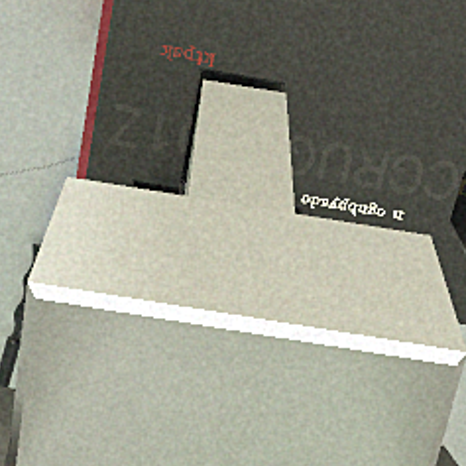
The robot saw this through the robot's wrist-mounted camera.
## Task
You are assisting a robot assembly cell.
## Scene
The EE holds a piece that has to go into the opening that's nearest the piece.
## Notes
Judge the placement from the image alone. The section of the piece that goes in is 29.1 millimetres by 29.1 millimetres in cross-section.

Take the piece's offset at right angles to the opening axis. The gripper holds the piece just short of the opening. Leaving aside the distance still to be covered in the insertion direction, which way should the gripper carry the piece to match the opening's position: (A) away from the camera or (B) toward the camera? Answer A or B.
A

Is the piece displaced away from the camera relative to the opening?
No

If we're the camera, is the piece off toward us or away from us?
toward us

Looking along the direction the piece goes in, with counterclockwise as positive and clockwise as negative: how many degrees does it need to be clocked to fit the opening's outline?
-2°

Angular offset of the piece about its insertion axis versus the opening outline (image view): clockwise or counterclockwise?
counterclockwise

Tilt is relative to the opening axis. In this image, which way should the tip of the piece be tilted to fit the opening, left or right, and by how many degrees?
Left, 3 degrees

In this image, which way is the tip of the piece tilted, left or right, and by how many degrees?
Right, 3 degrees
